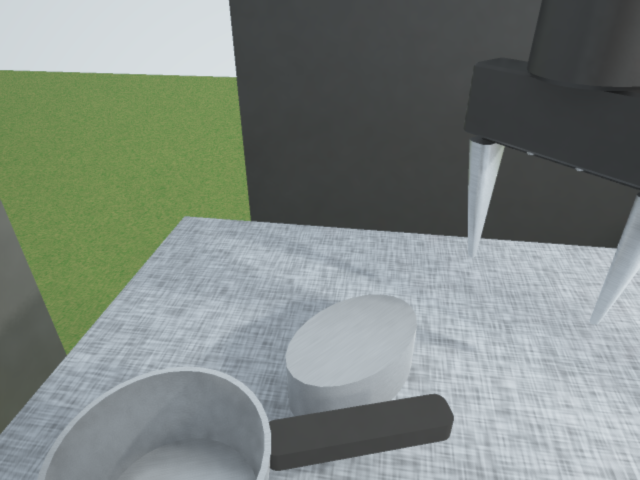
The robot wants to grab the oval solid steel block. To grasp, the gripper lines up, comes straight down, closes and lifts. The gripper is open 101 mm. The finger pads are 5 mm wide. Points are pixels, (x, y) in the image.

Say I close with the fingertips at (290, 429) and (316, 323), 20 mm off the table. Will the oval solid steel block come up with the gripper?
No.
